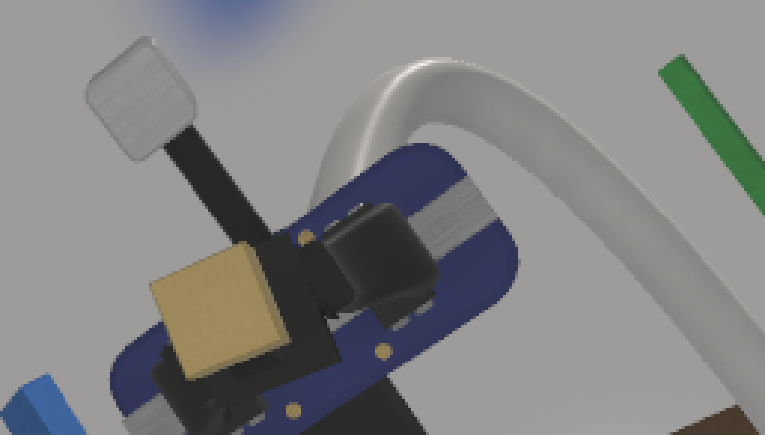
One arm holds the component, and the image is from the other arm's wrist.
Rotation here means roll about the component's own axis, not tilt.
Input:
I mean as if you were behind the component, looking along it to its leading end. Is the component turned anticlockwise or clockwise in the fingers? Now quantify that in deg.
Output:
13° anticlockwise
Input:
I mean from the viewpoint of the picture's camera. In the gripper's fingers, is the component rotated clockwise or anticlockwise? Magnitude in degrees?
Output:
13° clockwise
